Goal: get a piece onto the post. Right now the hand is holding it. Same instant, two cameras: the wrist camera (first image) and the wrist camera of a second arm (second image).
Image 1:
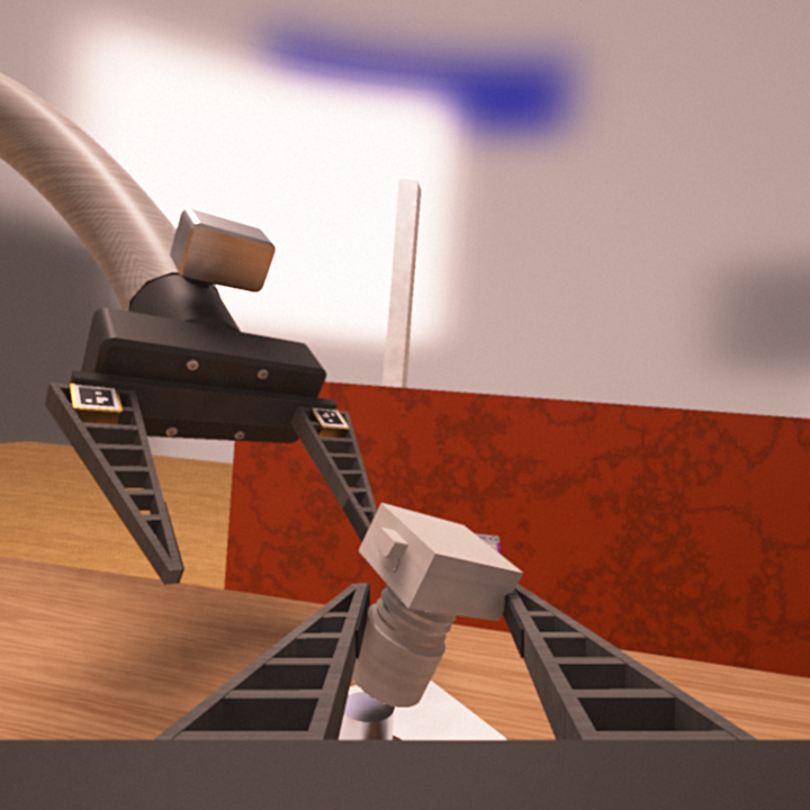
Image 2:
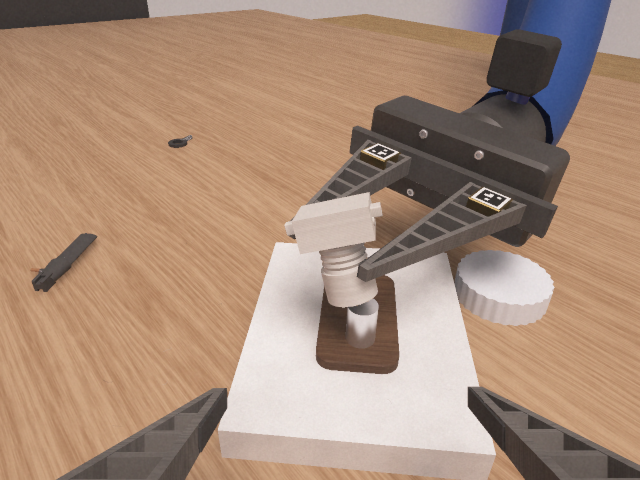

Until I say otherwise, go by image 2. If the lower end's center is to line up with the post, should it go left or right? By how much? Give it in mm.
4.8 mm right

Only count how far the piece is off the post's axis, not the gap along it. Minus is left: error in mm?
-4.8 mm

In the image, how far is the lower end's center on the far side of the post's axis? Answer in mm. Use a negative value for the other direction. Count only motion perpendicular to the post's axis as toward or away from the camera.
-1.2

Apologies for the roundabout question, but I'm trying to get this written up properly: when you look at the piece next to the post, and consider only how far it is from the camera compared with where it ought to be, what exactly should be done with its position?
Move it farther from the camera

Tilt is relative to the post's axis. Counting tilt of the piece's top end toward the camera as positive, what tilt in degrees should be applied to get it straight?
14°

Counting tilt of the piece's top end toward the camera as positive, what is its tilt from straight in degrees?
-14°

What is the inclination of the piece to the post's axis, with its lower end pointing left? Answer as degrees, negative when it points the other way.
-16

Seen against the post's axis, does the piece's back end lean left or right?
left
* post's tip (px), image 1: (367, 706)
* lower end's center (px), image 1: (382, 677)
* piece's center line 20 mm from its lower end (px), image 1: (415, 611)
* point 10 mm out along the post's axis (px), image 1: (370, 668)
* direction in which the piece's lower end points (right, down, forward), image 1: [-0.43, 0.90, 0.07]
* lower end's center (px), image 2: (352, 295)
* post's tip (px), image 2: (363, 305)
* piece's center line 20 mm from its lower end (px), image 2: (343, 254)
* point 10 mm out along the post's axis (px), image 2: (364, 287)
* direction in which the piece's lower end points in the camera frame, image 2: [0.23, 0.93, 0.28]
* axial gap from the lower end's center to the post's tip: 6.0 mm
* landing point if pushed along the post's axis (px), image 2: (352, 306)
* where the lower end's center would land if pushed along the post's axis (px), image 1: (381, 699)
